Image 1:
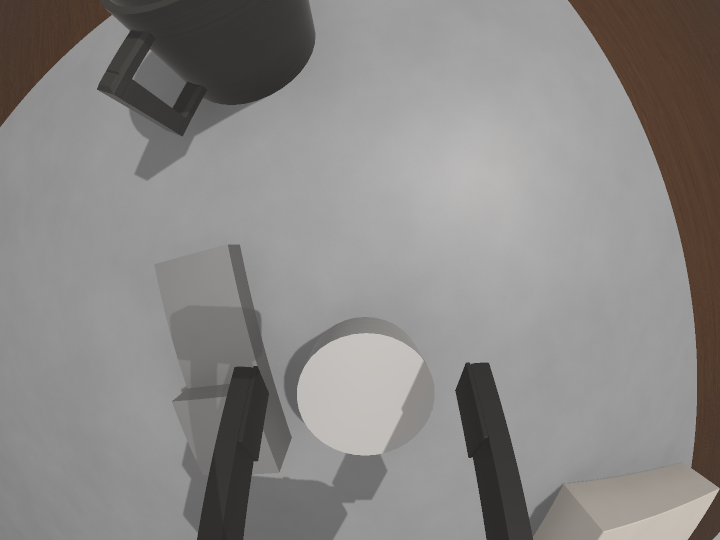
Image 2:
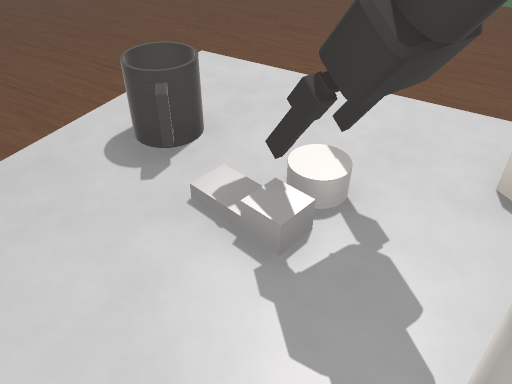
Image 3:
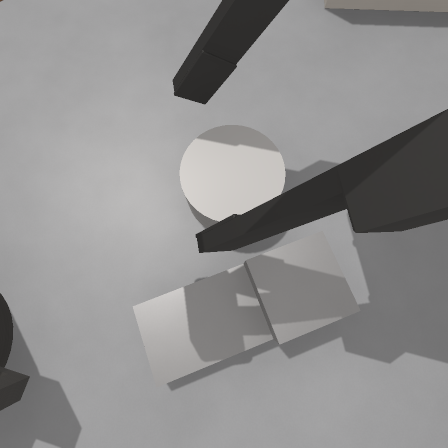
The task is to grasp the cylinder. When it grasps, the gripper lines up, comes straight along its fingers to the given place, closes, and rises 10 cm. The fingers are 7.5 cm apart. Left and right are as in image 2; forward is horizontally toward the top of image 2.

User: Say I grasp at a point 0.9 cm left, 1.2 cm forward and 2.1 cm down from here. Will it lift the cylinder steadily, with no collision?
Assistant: No.
